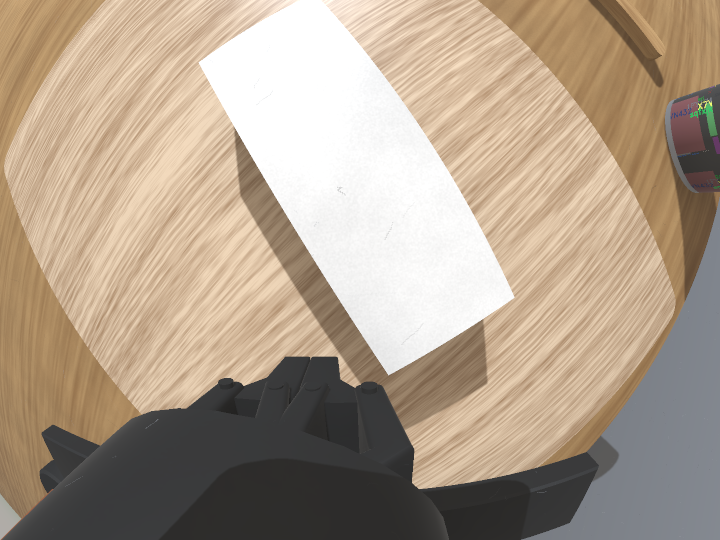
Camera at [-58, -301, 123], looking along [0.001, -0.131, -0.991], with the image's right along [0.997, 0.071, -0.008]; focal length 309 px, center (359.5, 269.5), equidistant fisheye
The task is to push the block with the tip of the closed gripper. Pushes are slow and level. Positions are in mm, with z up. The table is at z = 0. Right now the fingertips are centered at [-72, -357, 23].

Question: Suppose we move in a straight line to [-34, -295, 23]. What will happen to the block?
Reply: It slides, and turns counterclockwise by about 40° (seen from above).
